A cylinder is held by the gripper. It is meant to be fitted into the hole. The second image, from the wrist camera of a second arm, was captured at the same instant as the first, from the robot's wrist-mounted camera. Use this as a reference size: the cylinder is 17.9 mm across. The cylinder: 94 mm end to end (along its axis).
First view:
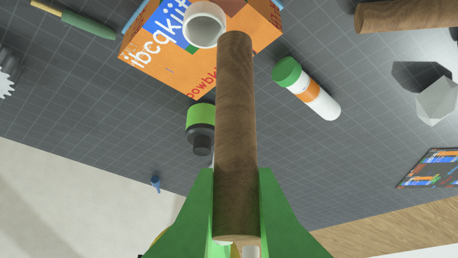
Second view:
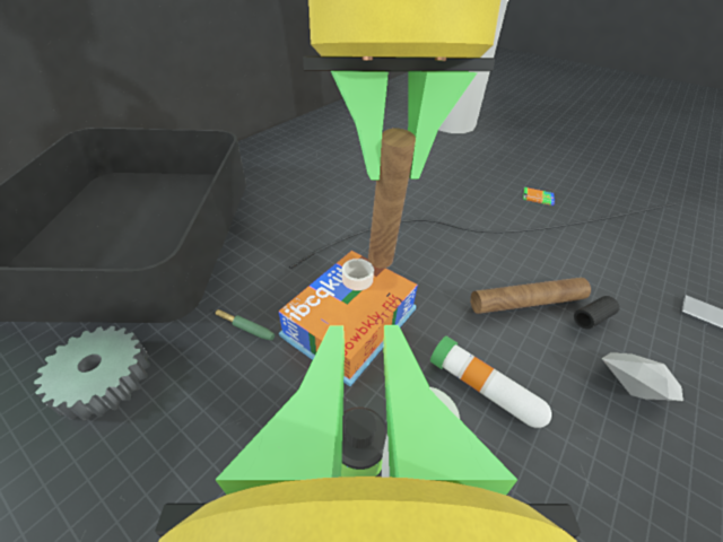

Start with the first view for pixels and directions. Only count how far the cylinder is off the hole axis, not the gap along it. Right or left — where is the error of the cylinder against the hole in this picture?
Right
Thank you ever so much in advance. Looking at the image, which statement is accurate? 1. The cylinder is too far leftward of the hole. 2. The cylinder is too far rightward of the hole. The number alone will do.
2
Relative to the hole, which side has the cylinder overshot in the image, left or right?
Right
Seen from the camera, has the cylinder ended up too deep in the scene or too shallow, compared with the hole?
Too shallow
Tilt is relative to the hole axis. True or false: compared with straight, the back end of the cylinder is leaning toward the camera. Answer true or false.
false
